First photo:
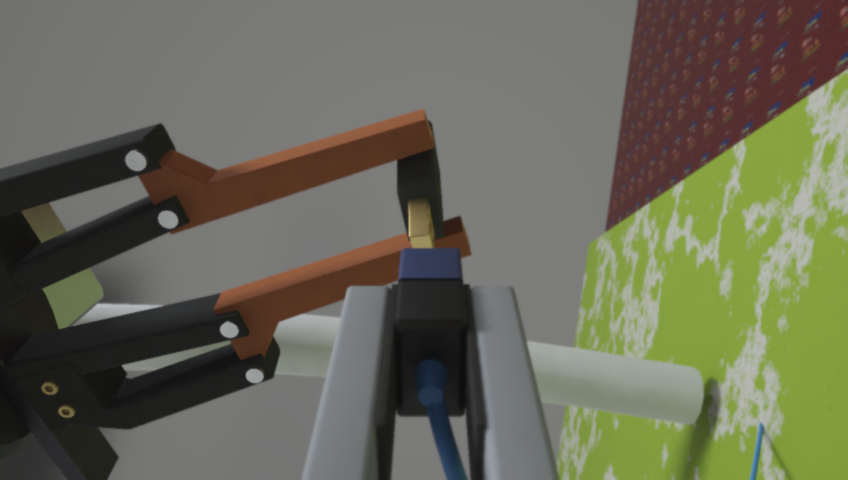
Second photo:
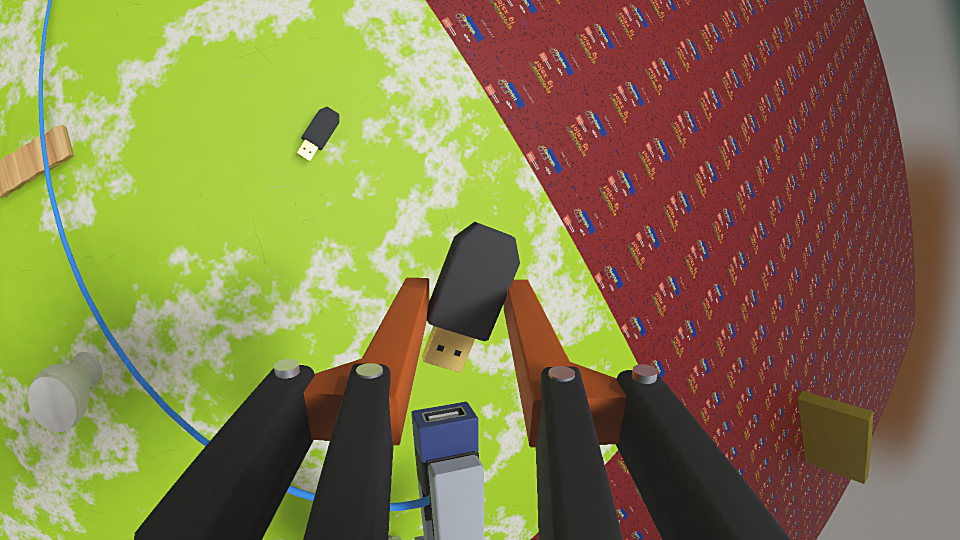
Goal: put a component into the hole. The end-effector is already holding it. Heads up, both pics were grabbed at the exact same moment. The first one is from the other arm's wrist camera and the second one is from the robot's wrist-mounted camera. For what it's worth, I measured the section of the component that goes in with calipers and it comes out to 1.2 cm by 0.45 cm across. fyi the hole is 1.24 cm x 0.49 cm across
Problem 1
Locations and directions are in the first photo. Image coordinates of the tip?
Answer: (423, 254)
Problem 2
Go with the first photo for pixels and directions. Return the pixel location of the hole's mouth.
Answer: (430, 290)
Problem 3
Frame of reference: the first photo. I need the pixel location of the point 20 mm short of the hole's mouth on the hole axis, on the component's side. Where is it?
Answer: (430, 248)
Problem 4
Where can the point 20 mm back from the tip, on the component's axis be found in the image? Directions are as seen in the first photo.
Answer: (420, 193)
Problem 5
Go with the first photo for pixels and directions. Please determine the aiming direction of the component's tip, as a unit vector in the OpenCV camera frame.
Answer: [0.04, 0.73, -0.68]
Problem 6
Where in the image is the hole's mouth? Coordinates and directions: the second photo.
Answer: (444, 414)
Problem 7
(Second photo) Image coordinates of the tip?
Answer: (441, 364)
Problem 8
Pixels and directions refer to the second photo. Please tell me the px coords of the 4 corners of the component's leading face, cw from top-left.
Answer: (421, 356), (458, 367), (461, 373), (422, 362)
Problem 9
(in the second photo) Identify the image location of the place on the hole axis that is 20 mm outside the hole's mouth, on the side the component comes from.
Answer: (441, 357)
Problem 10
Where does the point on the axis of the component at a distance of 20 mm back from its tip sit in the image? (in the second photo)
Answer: (465, 303)
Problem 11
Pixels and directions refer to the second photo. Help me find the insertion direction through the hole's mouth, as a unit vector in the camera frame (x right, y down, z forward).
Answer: [0.02, 0.97, 0.25]
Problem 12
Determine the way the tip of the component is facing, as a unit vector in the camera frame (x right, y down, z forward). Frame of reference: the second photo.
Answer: [-0.36, 0.92, 0.15]
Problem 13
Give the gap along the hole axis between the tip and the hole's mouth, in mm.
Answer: 18.3
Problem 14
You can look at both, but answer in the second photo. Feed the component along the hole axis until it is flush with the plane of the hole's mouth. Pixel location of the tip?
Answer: (443, 417)
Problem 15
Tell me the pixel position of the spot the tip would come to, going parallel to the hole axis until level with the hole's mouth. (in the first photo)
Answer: (422, 293)
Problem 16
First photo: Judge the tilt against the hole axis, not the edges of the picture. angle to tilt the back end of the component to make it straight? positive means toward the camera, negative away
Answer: -23°
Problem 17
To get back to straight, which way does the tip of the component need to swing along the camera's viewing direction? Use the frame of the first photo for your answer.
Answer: Toward the camera
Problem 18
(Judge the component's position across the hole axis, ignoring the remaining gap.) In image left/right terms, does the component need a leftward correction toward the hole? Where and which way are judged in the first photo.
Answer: No
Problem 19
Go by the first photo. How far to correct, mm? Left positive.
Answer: -1.7 mm
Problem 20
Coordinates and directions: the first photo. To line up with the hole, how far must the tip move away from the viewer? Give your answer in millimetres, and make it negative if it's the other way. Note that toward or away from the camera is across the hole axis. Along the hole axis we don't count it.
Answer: -0.6
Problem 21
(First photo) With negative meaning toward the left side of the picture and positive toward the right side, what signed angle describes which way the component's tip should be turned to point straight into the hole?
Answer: -2°
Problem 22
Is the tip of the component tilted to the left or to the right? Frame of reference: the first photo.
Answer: The tip is tilted to the right.
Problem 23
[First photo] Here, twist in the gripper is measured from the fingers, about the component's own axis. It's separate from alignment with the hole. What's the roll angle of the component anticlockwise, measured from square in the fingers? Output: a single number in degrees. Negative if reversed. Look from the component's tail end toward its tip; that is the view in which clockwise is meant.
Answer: 11
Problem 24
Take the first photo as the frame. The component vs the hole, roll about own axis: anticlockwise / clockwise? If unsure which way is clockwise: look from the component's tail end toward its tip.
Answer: clockwise
